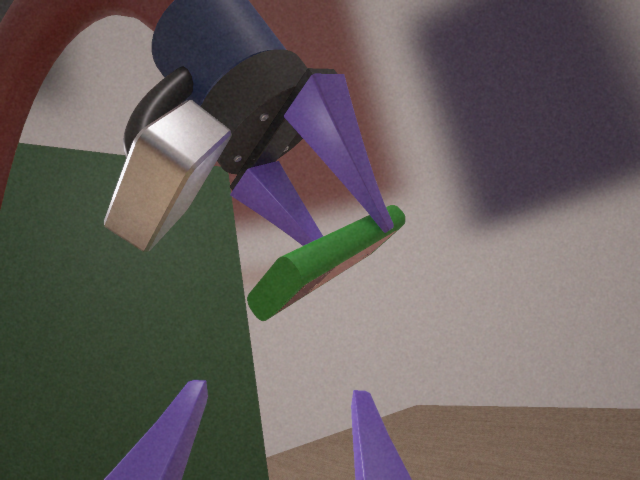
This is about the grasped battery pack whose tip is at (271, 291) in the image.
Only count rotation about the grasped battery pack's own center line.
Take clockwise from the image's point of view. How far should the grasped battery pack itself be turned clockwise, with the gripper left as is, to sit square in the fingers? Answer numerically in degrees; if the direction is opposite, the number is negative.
+5
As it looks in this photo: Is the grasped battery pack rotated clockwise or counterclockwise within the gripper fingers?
Counterclockwise
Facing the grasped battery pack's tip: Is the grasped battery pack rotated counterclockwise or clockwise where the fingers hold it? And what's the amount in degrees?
5° counterclockwise
